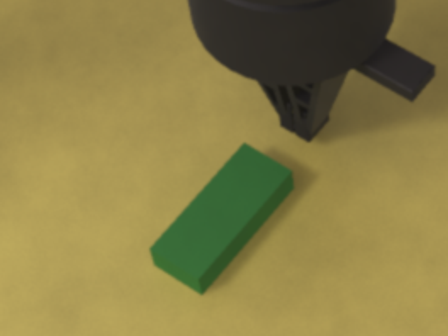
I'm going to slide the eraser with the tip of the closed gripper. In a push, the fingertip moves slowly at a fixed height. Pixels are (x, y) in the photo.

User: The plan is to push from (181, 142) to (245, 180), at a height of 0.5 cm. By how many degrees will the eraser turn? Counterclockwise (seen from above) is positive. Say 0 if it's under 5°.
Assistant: -26
